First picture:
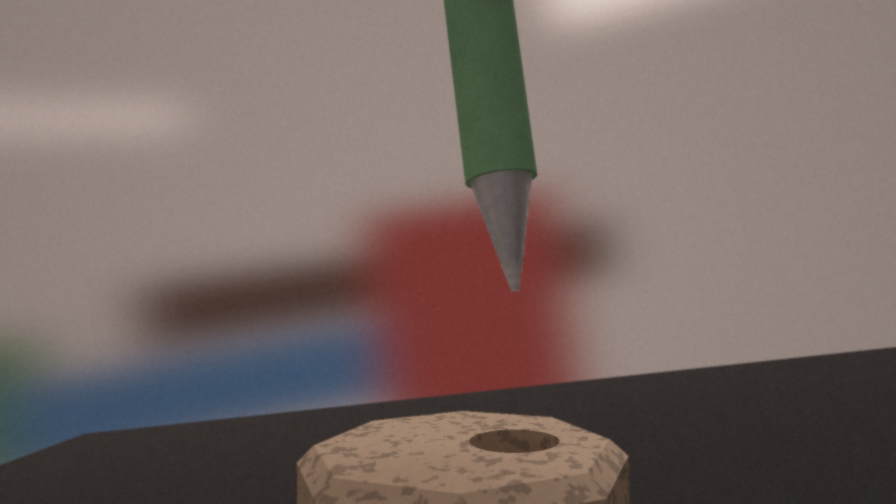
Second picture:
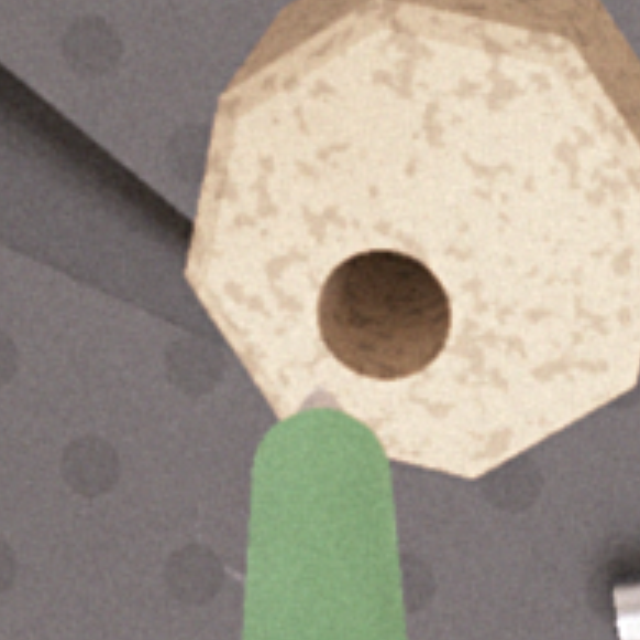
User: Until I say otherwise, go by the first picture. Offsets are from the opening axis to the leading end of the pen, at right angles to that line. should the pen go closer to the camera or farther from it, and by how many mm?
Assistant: farther from the camera, 3.5 mm

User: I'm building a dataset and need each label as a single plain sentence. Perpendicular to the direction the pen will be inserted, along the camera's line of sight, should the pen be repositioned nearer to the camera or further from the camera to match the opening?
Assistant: It should be repositioned further from the camera.

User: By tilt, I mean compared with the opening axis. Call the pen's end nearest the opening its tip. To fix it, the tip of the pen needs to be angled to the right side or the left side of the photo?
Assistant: It needs to be angled to the left side.

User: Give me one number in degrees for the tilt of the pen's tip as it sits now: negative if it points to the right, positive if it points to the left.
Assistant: -5°

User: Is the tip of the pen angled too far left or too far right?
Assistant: Too far right

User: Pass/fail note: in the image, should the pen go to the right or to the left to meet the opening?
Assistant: To the left

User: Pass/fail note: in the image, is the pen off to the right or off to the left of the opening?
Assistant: Off to the right

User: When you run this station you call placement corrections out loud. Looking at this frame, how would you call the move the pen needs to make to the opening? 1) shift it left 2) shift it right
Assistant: 1

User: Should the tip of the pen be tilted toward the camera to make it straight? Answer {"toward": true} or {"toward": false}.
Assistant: {"toward": false}

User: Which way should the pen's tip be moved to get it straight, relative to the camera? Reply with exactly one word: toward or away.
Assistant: away
